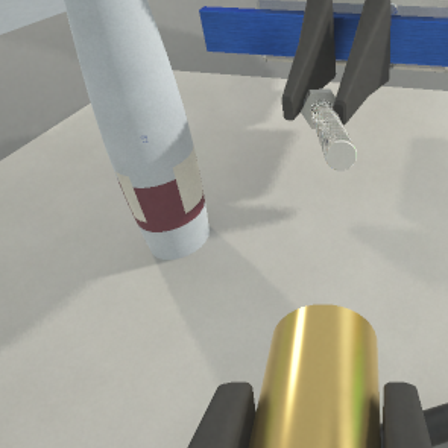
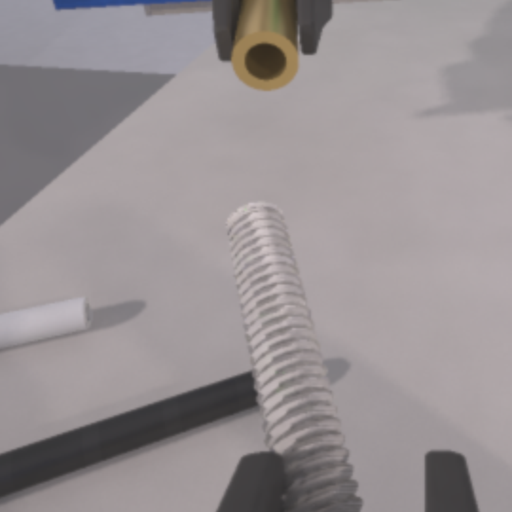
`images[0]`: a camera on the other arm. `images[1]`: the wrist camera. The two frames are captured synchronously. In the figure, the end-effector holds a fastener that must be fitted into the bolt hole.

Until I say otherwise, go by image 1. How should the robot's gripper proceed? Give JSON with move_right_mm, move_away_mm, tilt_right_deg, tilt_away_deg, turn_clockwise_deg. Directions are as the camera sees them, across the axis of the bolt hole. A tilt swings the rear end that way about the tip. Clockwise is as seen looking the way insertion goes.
{"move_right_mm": 0.0, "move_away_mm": 0.1, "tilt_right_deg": 10, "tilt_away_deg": -10, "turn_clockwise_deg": 0}

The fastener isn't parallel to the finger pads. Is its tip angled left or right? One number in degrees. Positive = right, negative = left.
20
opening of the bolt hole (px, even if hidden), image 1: (324, 343)
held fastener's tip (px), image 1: (341, 156)
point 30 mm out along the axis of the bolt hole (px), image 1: (336, 209)
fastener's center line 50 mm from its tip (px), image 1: (320, 107)
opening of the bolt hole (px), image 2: (265, 61)
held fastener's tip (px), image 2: (254, 220)
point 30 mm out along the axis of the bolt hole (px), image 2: (260, 138)
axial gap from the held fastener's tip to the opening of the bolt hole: 51.1 mm
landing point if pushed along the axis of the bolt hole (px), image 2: (265, 61)
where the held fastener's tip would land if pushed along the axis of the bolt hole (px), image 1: (324, 343)
